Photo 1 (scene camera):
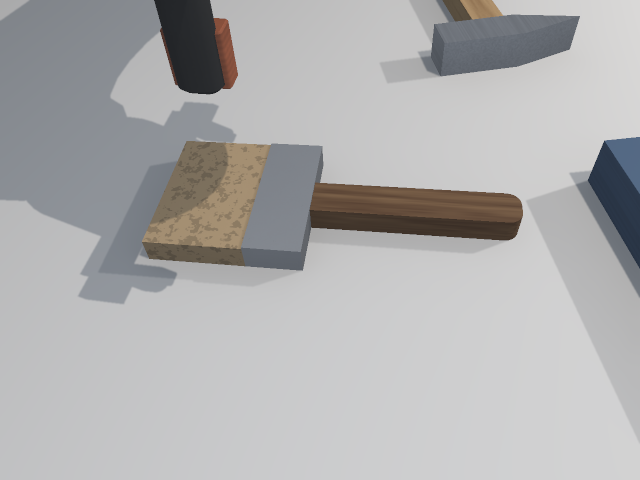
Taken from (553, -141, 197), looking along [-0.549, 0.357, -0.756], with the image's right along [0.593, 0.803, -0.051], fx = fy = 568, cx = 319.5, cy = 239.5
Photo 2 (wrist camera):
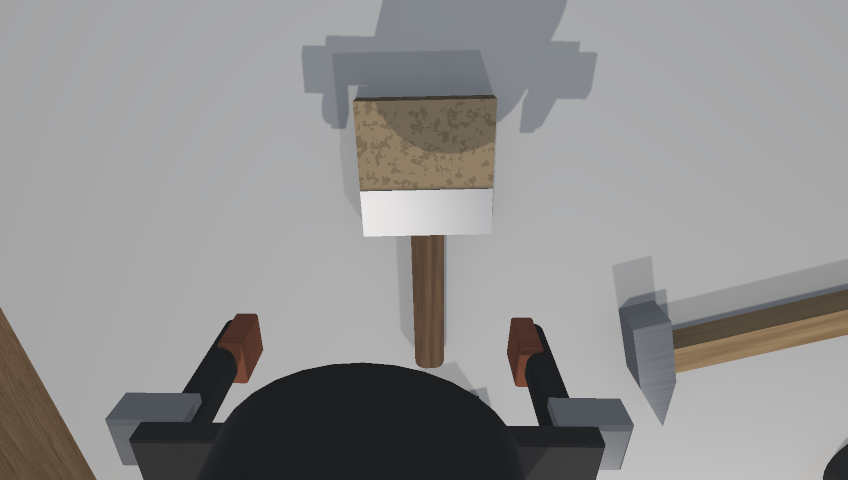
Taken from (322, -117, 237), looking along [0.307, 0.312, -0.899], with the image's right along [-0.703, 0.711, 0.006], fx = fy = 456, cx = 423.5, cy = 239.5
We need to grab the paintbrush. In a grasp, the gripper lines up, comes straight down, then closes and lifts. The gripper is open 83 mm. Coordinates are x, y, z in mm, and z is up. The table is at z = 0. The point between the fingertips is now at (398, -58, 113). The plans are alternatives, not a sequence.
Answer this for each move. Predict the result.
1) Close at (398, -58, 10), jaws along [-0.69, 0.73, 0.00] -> A finger hits the paintbrush on the way in.
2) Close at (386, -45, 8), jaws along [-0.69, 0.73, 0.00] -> It's held firmly, and lifts cleanly.
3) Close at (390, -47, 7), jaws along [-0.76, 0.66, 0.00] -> It's held firmly, and lifts cleanly.
